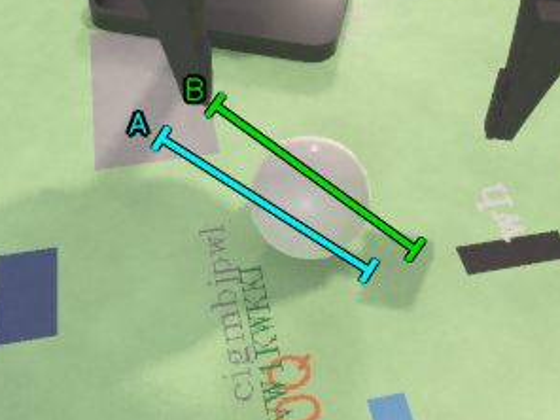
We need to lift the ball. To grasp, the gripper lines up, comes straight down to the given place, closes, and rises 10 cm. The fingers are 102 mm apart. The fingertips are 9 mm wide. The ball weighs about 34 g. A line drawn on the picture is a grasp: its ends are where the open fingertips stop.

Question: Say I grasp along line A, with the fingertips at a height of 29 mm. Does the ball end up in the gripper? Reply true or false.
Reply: false
